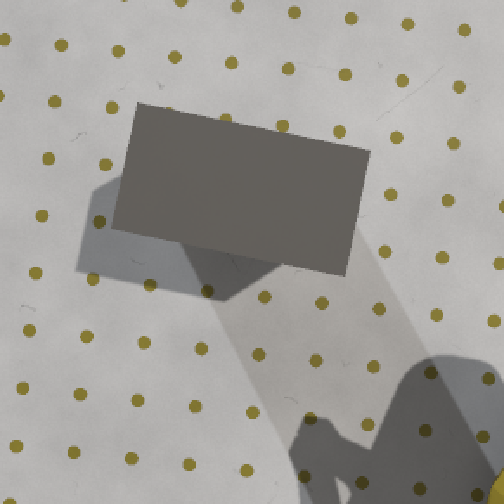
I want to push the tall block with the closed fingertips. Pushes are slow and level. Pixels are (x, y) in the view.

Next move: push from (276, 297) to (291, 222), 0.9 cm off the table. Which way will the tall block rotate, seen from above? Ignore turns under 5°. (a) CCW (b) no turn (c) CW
a
